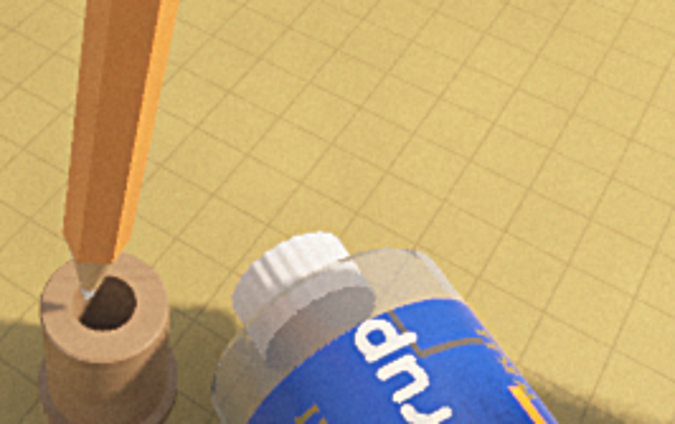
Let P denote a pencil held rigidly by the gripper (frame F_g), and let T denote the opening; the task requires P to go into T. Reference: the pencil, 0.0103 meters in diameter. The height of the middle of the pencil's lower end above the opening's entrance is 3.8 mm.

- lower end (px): (87, 296)
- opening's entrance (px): (104, 302)
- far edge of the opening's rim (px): (102, 275)
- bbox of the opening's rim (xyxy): [71, 275, 136, 331]
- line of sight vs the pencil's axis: 26 deg
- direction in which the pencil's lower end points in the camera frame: [-0.15, 0.63, 0.76]
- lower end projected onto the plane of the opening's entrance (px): (88, 309)
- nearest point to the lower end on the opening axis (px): (103, 290)
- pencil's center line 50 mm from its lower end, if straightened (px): (71, 87)
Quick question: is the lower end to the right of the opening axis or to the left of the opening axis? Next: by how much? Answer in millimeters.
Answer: left, 2.7 mm
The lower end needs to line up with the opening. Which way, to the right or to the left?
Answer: right
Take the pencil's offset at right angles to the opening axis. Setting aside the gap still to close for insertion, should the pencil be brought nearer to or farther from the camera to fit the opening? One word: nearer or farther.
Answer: farther
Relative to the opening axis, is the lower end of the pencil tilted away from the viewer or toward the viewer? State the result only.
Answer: away
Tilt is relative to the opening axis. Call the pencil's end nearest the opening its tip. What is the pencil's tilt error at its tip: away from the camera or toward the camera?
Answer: The tip is off by 8° away from the camera.
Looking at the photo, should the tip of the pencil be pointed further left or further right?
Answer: It should be pointed further right.
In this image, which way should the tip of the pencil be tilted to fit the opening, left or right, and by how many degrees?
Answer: Right, 6 degrees
